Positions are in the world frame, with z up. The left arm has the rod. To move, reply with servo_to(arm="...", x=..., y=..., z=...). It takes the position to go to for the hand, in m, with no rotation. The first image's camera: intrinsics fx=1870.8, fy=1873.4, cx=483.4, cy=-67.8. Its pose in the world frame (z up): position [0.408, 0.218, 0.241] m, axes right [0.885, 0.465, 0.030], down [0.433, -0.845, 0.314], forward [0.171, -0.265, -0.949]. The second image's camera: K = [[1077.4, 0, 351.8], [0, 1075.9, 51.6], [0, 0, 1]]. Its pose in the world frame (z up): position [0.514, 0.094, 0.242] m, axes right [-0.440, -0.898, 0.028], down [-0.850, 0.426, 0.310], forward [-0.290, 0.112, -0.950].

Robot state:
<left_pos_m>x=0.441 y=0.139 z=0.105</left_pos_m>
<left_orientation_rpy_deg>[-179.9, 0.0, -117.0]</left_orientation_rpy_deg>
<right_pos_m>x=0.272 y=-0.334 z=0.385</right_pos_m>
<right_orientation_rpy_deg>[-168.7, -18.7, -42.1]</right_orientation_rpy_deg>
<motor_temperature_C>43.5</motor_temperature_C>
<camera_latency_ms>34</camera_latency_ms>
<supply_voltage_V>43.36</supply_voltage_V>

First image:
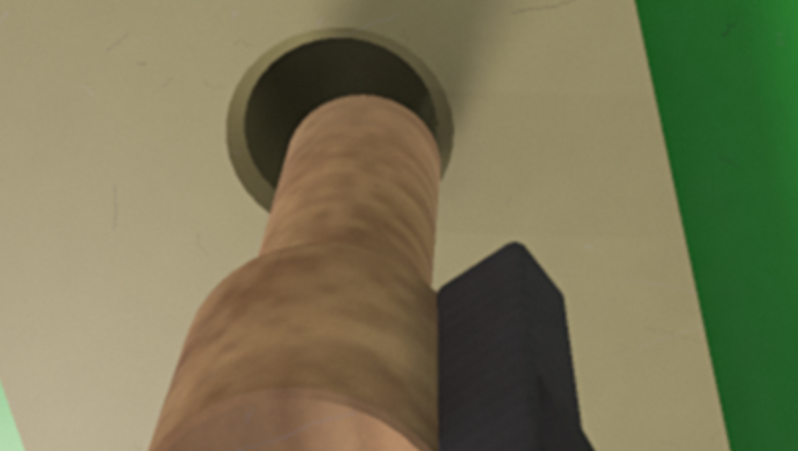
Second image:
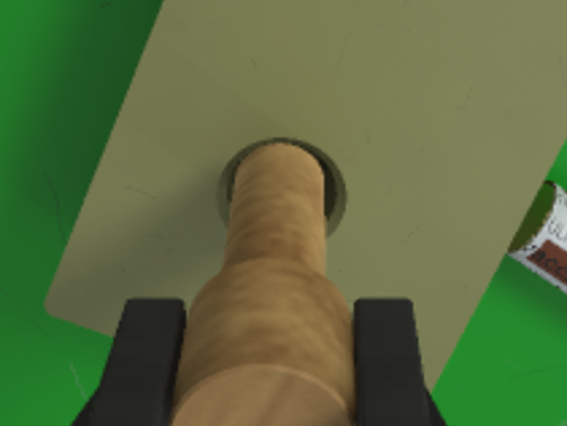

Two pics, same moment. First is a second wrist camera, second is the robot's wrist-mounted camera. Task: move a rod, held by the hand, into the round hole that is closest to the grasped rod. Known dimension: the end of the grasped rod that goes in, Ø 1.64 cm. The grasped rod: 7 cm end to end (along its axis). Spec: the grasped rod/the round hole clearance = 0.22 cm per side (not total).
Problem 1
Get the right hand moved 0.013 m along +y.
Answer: servo_to(arm="right", x=0.272, y=-0.321, z=0.385)

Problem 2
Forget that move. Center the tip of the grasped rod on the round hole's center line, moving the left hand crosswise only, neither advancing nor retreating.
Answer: servo_to(arm="left", x=0.437, y=0.141, z=0.105)
